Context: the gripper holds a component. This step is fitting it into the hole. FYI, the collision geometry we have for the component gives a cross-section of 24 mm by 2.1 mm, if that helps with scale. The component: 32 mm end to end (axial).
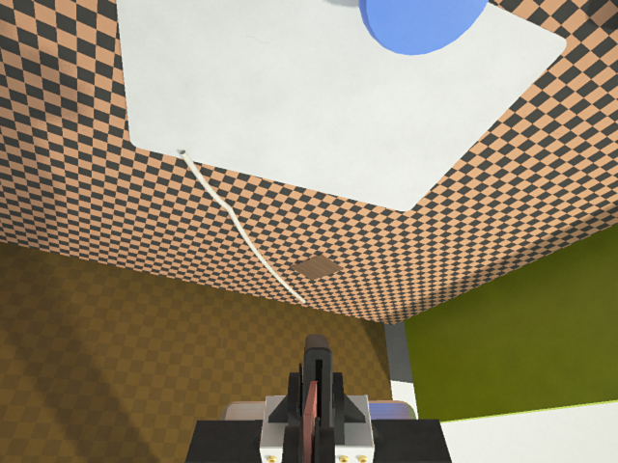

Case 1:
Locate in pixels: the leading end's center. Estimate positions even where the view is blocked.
[313, 418]
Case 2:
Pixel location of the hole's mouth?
[318, 394]
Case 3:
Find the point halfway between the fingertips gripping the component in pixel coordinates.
[309, 430]
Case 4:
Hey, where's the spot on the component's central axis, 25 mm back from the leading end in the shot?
[308, 452]
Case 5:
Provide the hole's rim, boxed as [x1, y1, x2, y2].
[313, 359, 322, 429]
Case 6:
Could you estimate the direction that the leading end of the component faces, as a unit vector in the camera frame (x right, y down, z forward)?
[0.05, 0.16, 0.99]
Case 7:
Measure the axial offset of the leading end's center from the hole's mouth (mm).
10 mm
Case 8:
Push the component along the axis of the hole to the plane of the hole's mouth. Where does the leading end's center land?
[312, 408]
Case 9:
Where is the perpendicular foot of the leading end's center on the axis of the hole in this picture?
[318, 402]
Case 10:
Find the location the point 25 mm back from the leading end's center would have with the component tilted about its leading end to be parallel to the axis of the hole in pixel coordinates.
[314, 453]
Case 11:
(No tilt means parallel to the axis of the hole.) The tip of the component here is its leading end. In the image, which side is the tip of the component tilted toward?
Right
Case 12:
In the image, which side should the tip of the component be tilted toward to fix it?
Left
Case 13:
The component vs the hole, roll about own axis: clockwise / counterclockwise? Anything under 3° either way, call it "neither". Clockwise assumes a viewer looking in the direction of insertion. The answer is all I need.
neither
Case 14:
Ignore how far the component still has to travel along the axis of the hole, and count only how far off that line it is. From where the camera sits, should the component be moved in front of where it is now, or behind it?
in front
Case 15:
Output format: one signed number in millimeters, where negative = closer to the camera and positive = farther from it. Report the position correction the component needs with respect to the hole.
-5
